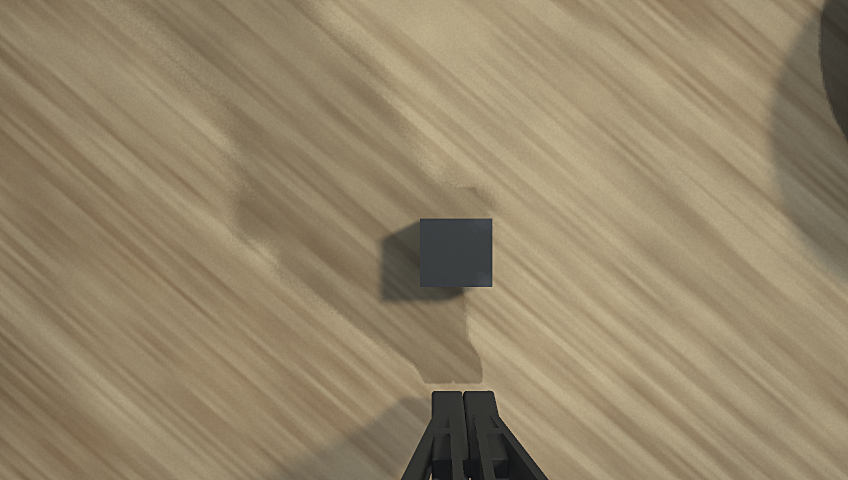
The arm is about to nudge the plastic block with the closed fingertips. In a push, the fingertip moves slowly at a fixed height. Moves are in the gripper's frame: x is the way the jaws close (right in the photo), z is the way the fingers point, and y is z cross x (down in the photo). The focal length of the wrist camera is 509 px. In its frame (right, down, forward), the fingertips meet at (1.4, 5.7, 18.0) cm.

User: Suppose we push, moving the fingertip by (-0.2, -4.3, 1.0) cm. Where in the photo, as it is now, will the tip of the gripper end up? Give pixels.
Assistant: (457, 276)

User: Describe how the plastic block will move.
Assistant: It slides along with almost no turn.

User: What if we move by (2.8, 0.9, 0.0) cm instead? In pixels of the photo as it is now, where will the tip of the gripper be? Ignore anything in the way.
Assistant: (539, 424)

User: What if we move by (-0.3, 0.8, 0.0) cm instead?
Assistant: (453, 420)

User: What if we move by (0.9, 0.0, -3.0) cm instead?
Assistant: (498, 456)
